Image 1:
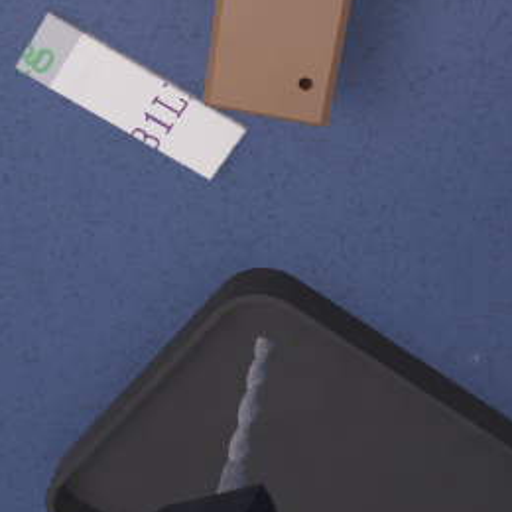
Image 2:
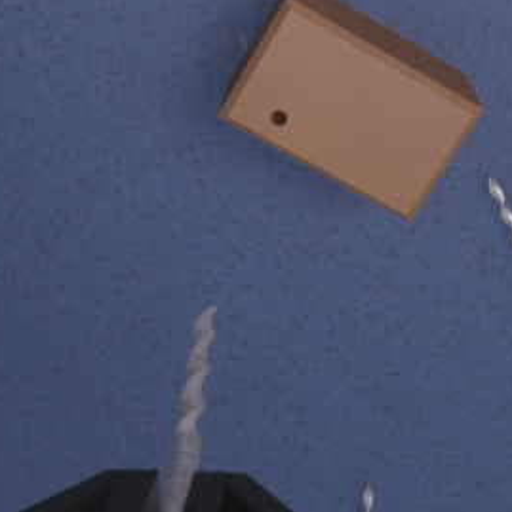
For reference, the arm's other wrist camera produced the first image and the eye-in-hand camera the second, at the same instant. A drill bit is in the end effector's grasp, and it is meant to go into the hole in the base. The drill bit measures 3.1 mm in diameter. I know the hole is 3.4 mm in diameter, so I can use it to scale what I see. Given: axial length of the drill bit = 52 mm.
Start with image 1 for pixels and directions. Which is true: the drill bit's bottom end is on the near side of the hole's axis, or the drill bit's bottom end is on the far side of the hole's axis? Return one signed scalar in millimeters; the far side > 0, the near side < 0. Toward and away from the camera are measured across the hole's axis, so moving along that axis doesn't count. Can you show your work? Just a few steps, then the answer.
Image 1: leading end at [265, 342], hole at [305, 84]
Image 2: leading end at [207, 313], hole at [278, 118]
Let g be the gap along the axis, d the offset away from image 1's camera, and s the offset to the right in image 1
s ≈ 3.3 mm
In image 1 it looks 44.1 mm out along the axis: 0.45 g + 0.89 d - 0.01 s = 44.1
In image 2 it looks 27.4 mm out along the axis: 0.3 g - 0.39 d + 0.87 s = 27.4
Solving: g = 88.2 mm, d = 5.0 mm
Answer: 5.0

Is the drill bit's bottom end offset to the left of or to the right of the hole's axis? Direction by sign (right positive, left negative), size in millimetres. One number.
3.3
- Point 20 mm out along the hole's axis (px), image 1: [296, 122]
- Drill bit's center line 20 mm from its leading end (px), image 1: [245, 425]
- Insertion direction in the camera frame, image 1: [-0.02, -0.43, 0.90]
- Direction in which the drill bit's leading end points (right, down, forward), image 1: [0.00, -0.40, 0.92]
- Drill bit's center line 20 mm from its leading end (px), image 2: [193, 396]
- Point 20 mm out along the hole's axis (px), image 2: [274, 147]
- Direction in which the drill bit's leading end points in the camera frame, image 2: [-0.01, -0.27, 0.96]
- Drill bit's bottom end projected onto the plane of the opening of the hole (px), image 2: [252, 119]
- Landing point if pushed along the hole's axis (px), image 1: [315, 104]

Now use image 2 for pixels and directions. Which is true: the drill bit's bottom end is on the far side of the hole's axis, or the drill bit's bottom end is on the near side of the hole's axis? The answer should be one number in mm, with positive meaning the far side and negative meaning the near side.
1.3

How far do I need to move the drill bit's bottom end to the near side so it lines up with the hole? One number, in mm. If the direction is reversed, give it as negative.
1.3
